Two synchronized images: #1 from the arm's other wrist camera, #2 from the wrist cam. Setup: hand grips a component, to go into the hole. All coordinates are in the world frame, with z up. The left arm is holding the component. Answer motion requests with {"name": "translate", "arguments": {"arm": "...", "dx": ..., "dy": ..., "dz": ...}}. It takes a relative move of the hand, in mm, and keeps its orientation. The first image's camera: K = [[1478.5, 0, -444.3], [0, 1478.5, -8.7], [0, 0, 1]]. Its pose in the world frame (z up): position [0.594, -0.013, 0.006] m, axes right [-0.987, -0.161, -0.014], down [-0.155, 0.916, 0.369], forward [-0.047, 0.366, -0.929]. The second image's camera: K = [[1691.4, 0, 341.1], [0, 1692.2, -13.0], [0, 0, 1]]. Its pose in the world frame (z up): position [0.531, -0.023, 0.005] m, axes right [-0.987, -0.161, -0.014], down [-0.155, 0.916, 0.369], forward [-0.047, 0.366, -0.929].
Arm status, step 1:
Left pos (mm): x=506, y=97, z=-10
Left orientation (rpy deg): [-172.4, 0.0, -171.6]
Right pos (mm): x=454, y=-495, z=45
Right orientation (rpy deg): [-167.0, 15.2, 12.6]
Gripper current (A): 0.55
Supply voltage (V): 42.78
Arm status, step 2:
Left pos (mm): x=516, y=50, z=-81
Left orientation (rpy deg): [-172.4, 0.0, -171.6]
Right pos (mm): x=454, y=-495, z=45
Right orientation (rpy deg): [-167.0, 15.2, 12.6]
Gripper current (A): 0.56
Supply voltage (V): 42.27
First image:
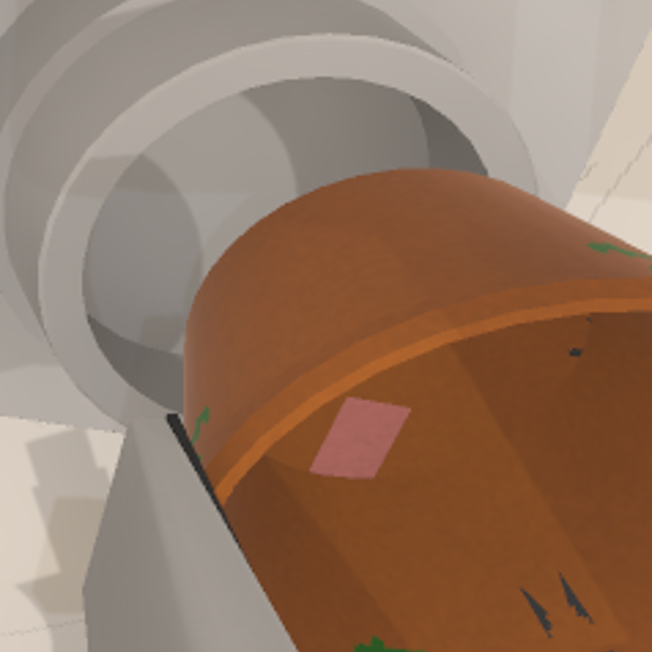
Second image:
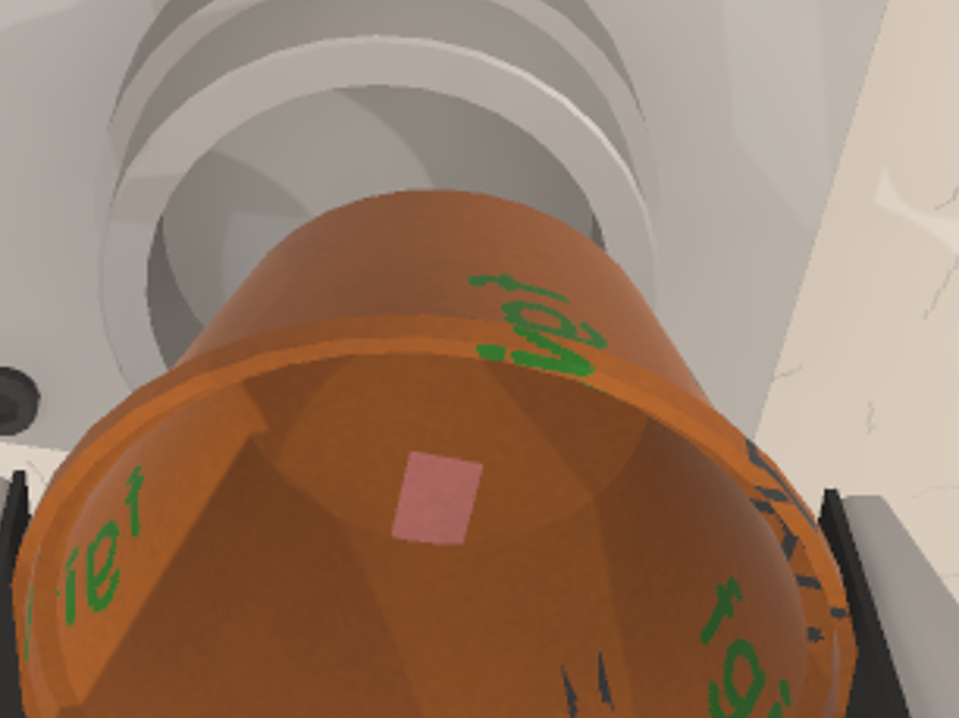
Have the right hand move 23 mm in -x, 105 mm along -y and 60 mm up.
{"name": "translate", "arguments": {"arm": "right", "dx": -23, "dy": -105, "dz": 60}}
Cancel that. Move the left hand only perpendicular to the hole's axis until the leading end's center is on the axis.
{"name": "translate", "arguments": {"arm": "left", "dx": 5, "dy": -1, "dz": 0}}
